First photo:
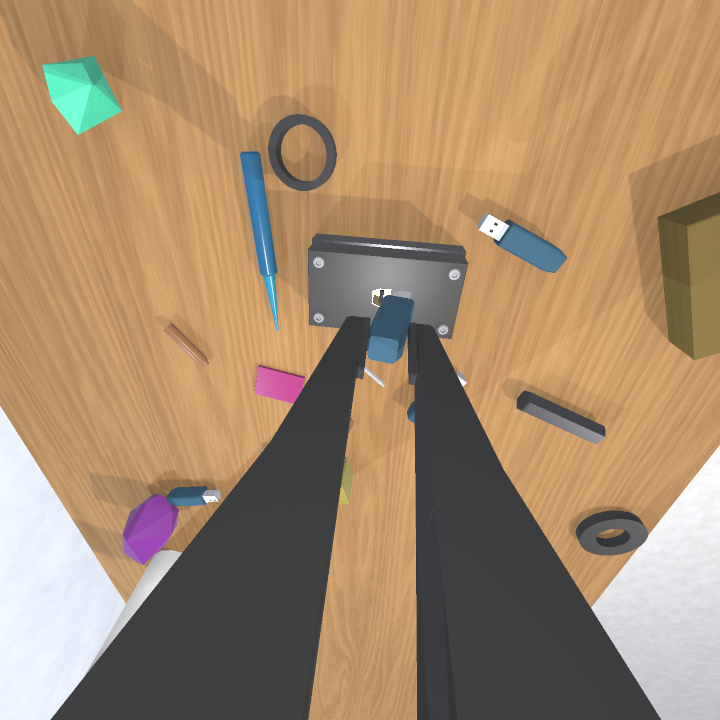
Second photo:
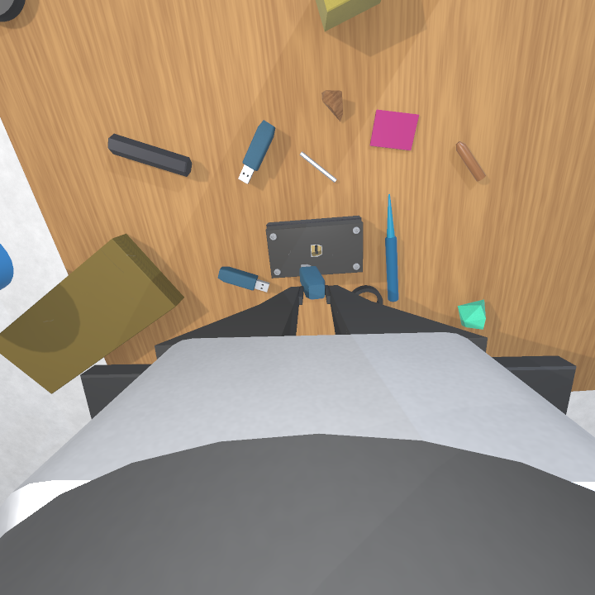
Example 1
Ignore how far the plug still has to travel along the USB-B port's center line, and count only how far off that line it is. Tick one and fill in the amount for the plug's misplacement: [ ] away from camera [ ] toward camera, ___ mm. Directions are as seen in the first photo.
Toward camera, 8 mm

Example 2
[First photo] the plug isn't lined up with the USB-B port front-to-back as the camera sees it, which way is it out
forward, toward the camera

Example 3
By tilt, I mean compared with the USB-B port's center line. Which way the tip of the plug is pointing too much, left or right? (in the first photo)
It points too much to the right.

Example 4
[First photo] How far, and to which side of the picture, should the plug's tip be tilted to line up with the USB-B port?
8° to the left

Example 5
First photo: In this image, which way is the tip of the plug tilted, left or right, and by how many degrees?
Right, 8 degrees

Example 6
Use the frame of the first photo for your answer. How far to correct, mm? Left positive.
10 mm

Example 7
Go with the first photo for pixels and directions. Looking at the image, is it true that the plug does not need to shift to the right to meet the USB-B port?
Yes

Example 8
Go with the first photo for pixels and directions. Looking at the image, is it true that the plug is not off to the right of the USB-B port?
No
